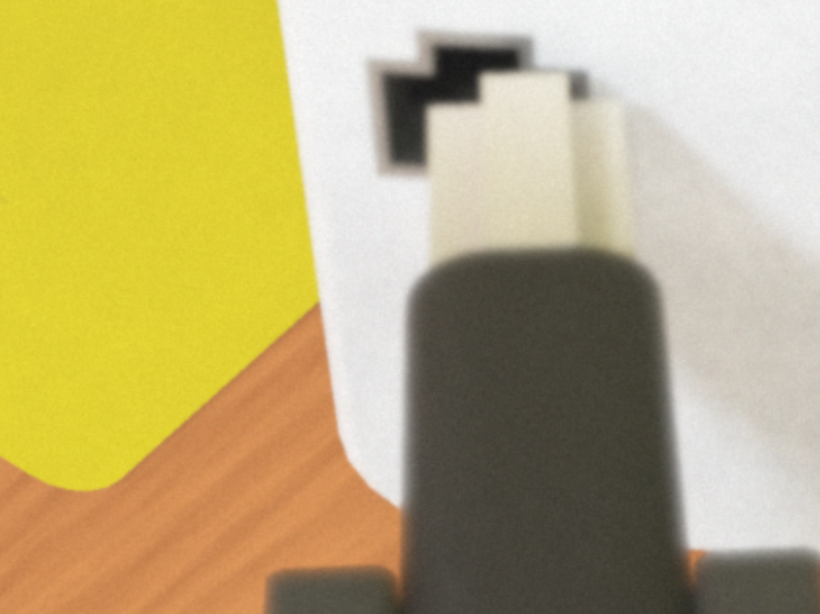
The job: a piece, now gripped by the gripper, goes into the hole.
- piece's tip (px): (527, 143)
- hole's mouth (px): (479, 124)
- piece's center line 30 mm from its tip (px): (543, 525)
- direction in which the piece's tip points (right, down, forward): [-0.04, -0.79, 0.61]
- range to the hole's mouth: 12.2 cm
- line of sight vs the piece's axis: 41°
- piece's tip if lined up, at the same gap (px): (473, 146)
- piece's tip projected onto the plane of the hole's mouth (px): (532, 121)
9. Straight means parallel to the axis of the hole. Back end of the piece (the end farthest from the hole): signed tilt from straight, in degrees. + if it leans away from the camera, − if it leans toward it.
3°
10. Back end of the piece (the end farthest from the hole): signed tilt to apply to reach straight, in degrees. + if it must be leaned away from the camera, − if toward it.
-3°
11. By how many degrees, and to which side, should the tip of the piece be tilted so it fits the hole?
10° to the right
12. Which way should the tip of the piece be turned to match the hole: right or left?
Right
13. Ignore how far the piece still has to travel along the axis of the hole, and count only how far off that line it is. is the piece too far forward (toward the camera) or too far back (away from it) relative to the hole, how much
too far forward, 1.3 mm
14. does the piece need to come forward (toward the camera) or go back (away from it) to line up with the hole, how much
back, 1.3 mm
